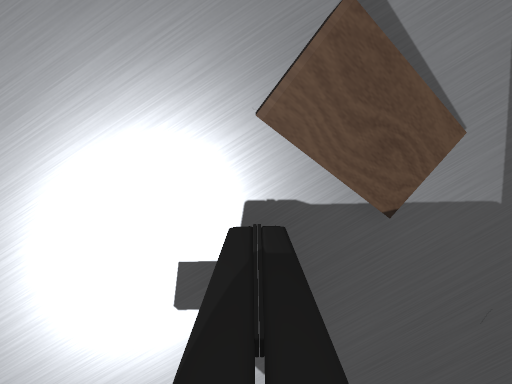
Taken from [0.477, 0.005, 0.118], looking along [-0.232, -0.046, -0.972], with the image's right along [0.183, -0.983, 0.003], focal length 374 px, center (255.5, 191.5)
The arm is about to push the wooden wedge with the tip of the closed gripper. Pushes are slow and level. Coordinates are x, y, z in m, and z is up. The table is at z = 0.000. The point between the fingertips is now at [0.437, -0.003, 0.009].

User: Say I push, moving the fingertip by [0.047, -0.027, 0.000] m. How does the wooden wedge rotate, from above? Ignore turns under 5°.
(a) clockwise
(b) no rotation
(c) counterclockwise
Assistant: c

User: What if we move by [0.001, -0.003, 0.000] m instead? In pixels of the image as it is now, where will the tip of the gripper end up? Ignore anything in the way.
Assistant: [267, 232]

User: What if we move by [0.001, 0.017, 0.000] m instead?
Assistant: [203, 224]

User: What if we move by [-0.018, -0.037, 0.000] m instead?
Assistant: [357, 307]
